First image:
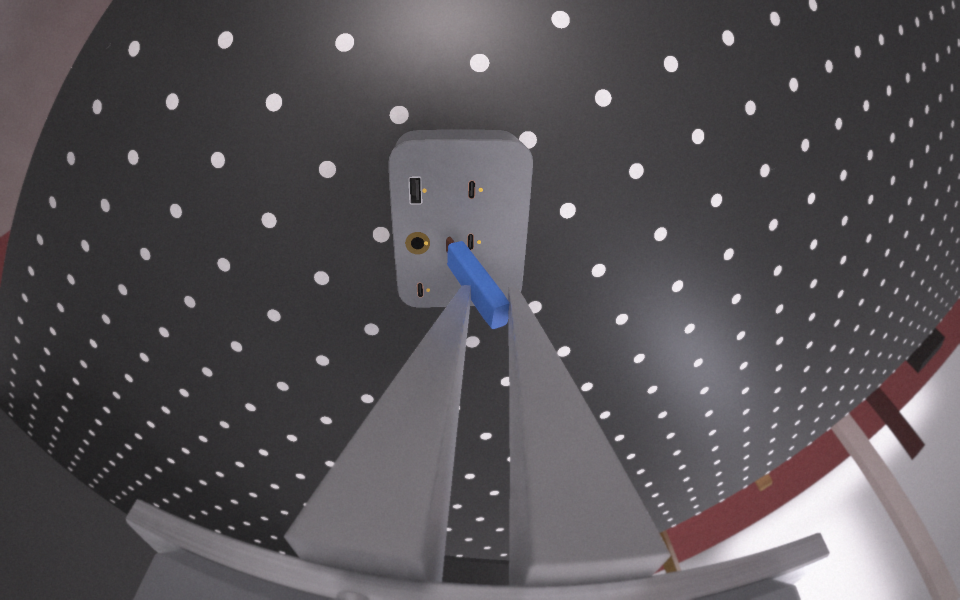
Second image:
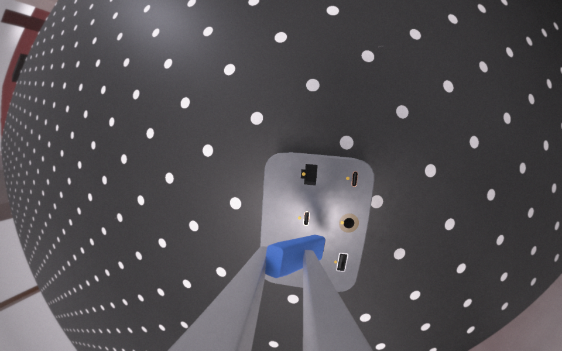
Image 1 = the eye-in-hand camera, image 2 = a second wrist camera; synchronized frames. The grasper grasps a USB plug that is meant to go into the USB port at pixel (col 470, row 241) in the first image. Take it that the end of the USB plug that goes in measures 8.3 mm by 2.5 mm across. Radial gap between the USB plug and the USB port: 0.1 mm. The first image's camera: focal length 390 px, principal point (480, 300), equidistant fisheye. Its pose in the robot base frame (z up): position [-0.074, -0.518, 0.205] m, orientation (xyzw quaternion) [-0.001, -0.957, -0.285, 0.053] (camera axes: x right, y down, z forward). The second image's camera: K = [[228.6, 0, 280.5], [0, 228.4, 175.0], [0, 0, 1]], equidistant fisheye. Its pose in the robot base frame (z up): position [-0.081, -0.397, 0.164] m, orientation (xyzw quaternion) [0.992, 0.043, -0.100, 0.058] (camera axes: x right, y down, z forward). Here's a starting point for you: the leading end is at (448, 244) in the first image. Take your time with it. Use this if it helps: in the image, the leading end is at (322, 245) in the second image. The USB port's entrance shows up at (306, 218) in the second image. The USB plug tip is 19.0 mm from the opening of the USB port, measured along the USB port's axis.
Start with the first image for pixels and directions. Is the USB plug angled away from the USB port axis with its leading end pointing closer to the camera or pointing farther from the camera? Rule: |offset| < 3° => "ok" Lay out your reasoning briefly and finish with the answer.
Leading end at (448, 244)
30 mm back along its center line: (480, 287)
If it were straight, that would be at (451, 278)
The difference has a component of 17.1 px farther from the camera
At about 2.28 px/mm, that's 17.1 / 2.28 = 7.5 mm
Its back end leans asin(7.5 / 30) = 14° that way, so its leading end points closer to the camera
Final answer: closer
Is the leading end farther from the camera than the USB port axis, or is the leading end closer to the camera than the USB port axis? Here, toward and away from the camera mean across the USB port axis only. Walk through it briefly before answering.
The first image: leading end at (448, 244), USB port at (470, 241)
The second image: leading end at (322, 245), USB port at (306, 218)
Let g be the gap along the axis, d the offset away from the first image's camera, and s the offset to the right in the first image
s ≈ -10.2 mm
In the first image it looks -1.0 mm out along the axis: 0.42 g + 0.9 d + 0.06 s = -1.0
In the second image it looks 11.0 mm out along the axis: 0.31 g - 0.9 d + 0.31 s = 11.0
Solving: g = 18.9 mm, d = -9.2 mm
Final answer: closer
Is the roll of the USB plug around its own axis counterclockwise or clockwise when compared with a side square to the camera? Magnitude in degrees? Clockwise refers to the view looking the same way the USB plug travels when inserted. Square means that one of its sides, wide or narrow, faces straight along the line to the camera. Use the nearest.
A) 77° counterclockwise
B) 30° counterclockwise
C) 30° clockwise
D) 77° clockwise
C
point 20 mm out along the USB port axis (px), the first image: (474, 260)
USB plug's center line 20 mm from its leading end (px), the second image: (305, 251)
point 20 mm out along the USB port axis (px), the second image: (302, 229)
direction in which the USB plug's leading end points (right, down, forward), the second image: [0.53, 0.14, 0.83]
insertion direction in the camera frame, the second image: [0.20, -0.11, 0.97]
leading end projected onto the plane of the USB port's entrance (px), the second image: (323, 233)
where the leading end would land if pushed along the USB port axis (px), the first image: (447, 227)
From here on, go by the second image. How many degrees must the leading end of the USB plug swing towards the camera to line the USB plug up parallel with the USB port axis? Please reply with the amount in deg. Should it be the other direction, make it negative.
11
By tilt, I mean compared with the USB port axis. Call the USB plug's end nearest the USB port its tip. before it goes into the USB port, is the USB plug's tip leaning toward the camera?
no
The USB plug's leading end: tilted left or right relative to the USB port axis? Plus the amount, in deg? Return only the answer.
23° right
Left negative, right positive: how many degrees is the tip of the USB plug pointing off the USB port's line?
23°
